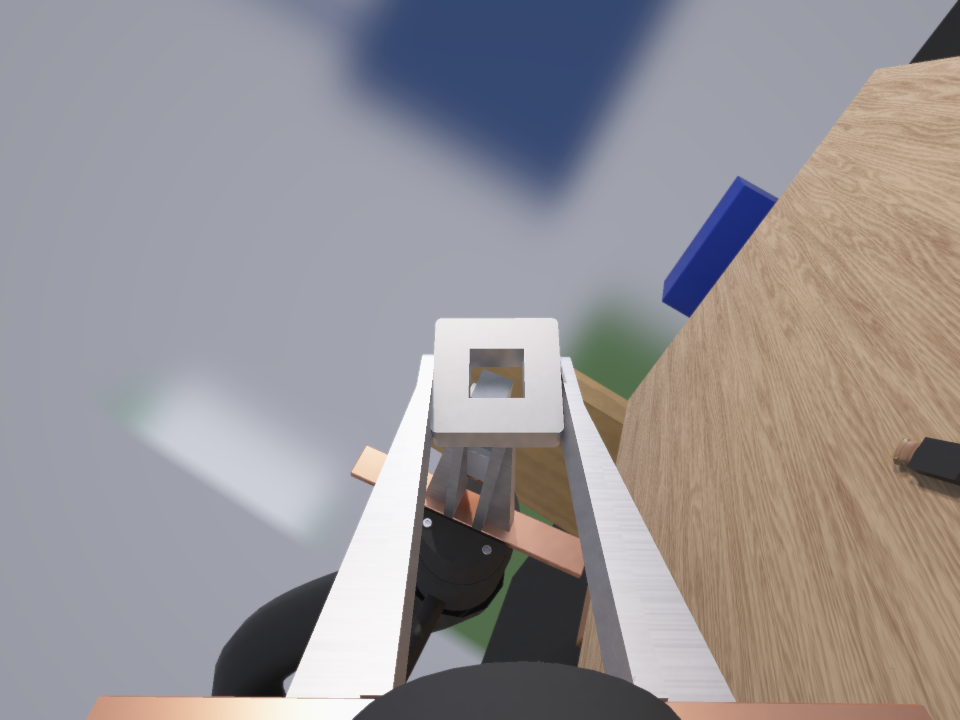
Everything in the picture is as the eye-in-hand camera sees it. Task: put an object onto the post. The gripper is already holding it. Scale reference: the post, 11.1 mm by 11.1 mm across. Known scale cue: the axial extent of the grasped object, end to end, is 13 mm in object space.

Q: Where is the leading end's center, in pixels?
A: [496, 390]
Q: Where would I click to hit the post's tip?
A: [492, 389]
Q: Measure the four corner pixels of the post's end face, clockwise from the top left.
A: [483, 368], [513, 381], [501, 409], [470, 397]
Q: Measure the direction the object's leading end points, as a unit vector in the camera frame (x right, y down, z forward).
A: [0.02, 0.47, 0.88]
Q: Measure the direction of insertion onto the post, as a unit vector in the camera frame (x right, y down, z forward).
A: [-0.02, 0.39, 0.92]
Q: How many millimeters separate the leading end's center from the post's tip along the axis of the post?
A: 6.2 mm
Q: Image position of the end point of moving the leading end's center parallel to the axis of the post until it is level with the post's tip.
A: [495, 396]
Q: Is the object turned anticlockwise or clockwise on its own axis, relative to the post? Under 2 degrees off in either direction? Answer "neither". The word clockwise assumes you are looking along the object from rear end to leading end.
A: Anticlockwise
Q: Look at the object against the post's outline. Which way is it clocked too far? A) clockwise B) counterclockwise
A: B
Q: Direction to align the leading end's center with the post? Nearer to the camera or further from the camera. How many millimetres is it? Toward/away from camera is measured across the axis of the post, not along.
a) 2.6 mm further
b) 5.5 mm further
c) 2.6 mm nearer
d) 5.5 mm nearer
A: a
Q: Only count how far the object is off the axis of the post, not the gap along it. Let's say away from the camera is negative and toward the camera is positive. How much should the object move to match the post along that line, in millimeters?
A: -2.6 mm
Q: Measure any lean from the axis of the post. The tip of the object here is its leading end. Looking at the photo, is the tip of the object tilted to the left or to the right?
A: To the right.
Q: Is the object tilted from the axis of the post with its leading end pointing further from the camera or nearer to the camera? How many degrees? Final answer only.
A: Nearer, 5 degrees
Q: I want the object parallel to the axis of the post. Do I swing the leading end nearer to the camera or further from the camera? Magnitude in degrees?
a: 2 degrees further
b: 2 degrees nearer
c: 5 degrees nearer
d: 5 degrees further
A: d
